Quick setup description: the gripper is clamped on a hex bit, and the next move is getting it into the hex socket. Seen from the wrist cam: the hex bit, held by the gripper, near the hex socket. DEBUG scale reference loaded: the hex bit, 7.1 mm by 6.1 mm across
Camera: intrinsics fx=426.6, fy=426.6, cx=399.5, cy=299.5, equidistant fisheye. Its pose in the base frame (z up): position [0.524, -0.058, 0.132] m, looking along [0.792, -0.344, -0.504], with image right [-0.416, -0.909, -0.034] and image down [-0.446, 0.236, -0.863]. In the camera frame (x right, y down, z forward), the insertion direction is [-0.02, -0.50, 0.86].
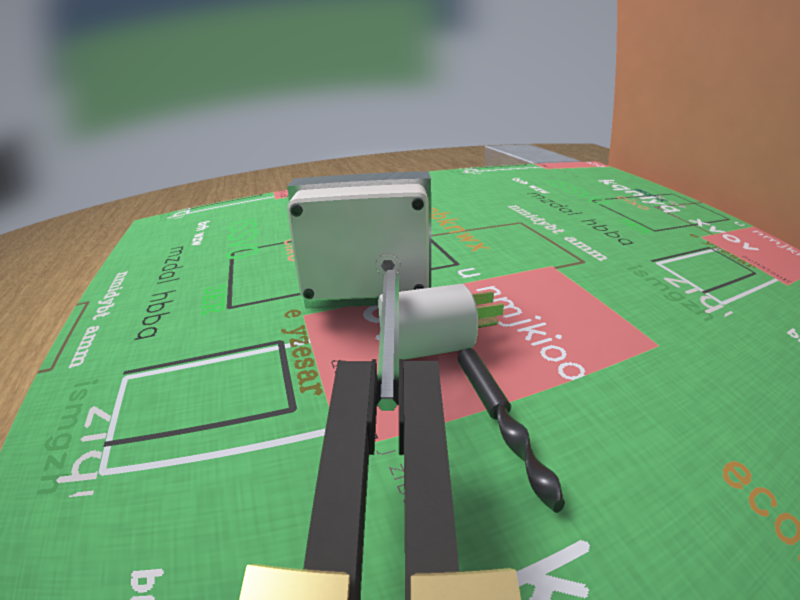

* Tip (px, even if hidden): (391, 275)
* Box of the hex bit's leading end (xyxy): [385, 270, 397, 280]
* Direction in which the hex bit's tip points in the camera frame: [0.00, -0.51, 0.86]
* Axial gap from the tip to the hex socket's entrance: 23.9 mm
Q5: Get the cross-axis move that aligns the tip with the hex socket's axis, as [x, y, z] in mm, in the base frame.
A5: [0.9, 2.0, -6.3]
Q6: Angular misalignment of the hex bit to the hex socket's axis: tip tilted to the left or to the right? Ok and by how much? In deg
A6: 1° right
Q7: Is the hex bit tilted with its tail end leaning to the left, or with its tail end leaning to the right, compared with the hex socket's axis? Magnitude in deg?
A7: 1° left
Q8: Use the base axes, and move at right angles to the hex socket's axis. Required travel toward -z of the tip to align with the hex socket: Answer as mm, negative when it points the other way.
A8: +6.3
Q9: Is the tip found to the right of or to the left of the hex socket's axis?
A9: Right
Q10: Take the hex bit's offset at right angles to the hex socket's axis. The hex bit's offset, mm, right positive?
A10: 1.9 mm
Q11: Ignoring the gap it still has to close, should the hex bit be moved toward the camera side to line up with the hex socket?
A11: No
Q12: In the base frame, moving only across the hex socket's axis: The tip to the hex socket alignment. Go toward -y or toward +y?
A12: +y
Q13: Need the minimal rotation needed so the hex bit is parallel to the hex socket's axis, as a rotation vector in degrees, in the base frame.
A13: [0, 1, 1]
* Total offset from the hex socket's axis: 6.6 mm
